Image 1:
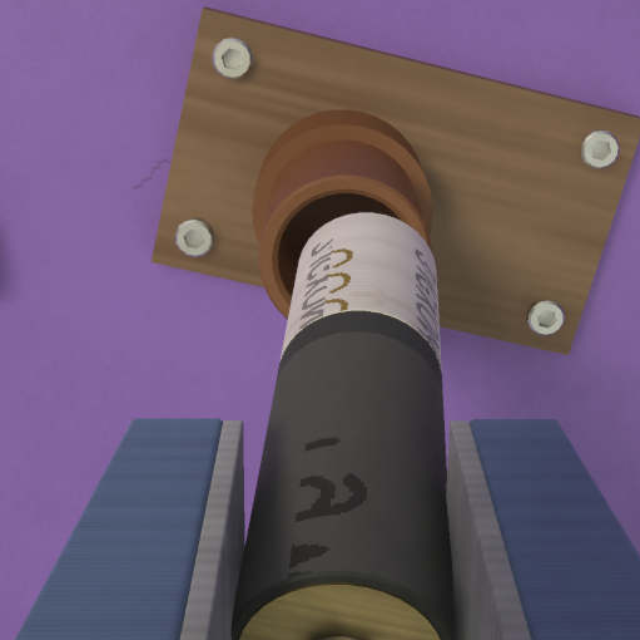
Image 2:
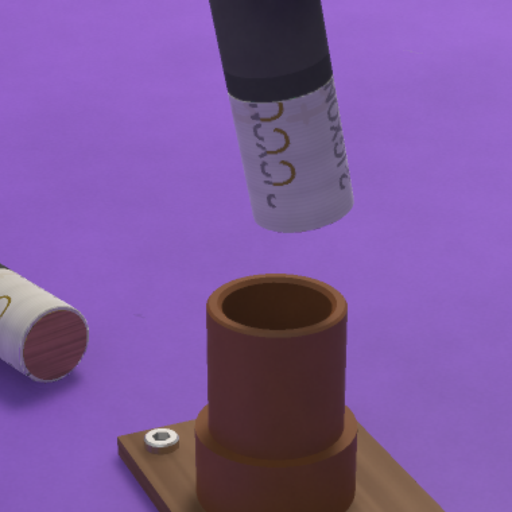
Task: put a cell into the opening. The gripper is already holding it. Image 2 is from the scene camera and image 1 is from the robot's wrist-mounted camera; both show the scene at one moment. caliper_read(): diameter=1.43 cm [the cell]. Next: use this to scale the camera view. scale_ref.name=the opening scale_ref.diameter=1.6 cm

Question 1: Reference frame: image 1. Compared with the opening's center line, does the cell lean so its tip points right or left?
Right

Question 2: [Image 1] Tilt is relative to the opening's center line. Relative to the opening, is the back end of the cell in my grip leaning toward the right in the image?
No

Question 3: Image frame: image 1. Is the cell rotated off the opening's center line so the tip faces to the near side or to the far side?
Near side

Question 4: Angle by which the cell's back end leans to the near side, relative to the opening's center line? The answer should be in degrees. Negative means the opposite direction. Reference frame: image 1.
-10

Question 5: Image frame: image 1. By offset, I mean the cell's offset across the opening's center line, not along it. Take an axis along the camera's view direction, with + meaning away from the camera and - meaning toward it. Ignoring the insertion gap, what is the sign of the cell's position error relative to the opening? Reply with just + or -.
-

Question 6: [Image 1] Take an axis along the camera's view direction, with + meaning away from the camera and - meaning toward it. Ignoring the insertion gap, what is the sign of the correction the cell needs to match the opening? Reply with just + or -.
+
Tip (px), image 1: (367, 273)
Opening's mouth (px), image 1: (345, 260)
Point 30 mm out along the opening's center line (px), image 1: (352, 363)
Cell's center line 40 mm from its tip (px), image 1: (348, 547)
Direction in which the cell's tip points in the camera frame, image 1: [0.03, -0.46, 0.89]
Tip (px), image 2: (304, 210)
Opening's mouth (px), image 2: (277, 302)
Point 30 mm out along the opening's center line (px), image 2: (278, 102)
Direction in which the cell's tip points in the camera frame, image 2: [0.13, 0.83, 0.55]
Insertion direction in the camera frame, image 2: [-0.04, 0.87, 0.50]
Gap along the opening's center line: 14.2 mm
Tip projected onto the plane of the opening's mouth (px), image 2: (302, 301)
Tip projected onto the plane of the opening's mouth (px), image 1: (362, 234)

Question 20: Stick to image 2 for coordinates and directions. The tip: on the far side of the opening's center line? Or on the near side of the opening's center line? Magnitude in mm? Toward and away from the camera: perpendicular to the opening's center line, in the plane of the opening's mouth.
Far side, 0.5 mm
